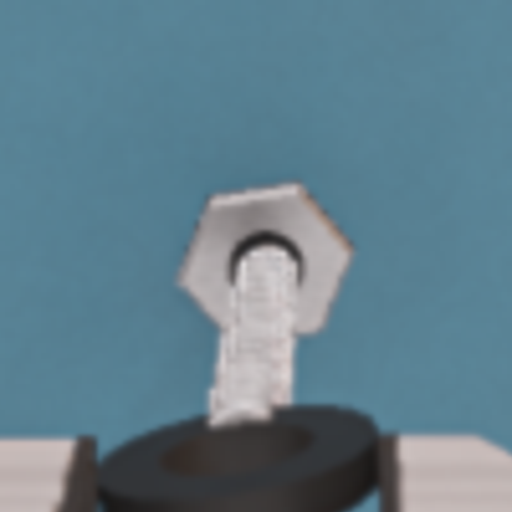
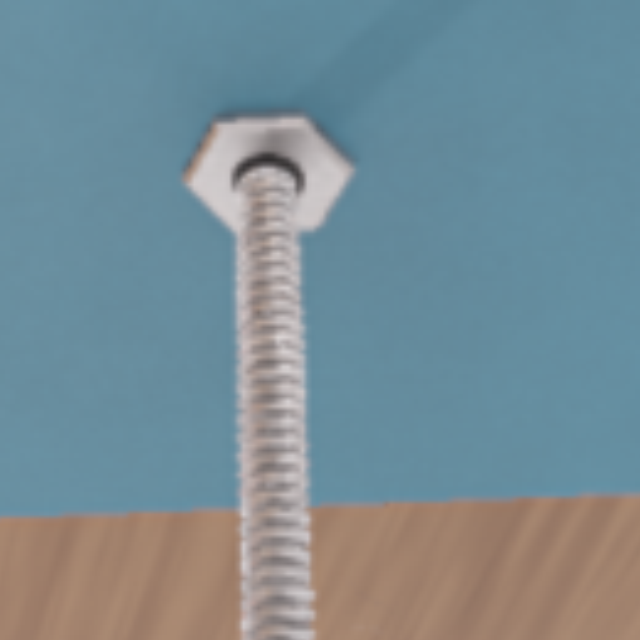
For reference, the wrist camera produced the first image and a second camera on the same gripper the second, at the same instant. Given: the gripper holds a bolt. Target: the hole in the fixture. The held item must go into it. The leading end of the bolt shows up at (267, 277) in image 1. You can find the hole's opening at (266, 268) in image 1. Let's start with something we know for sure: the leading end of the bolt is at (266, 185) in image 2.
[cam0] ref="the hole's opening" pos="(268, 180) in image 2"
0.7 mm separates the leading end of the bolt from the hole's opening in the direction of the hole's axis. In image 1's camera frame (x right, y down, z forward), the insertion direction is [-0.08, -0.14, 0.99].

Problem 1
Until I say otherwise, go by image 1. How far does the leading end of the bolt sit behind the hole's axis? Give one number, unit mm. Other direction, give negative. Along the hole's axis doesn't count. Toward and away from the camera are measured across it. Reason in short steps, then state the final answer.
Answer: Image 1: tip at (267, 277), hole at (266, 268)
Image 2: tip at (266, 185), hole at (268, 180)
Let g be the gap along the axis, d the offset away from image 1's camera, and s the offset to the right in image 1
s ≈ 0.0 mm
In image 1 it looks 0.5 mm out along the axis: 0.31 g + 0.95 d = 0.5
In image 2 it looks 0.3 mm out along the axis: 0.71 g - 0.7 d + 0.09 s = 0.3
Solving: g = 0.7 mm, d = 0.3 mm
Answer: 0.3
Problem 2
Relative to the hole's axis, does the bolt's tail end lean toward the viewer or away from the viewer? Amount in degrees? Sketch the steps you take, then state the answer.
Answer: If it were straight, the bolt would be seen about 19° from end-on
It's seen about 13° from end-on
Its tail end leans 19 - 13 = 6° toward the viewer, so its tip points away from the viewer
Answer: Toward, 6°
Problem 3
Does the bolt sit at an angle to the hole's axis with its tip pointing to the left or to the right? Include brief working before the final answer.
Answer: Tip at (267, 277)
30 mm back along its center line: (248, 416)
If it were straight, that would be at (289, 467)
The difference has a component of 35.3 px to the left
At about 19.79 px/mm, that's 35.3 / 19.79 = 1.8 mm
Its tail end leans asin(1.8 / 30) = 3° that way, so its tip points to the right
Answer: Right
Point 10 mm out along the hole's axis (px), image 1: (272, 322)
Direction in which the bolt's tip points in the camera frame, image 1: [-0.01, -0.05, 1.00]
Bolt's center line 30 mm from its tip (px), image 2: (277, 624)
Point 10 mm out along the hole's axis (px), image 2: (260, 299)
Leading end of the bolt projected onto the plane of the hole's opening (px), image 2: (267, 177)
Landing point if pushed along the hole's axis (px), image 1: (267, 273)
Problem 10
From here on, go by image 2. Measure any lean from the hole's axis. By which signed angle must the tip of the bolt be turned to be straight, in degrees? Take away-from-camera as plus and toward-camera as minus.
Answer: +5°
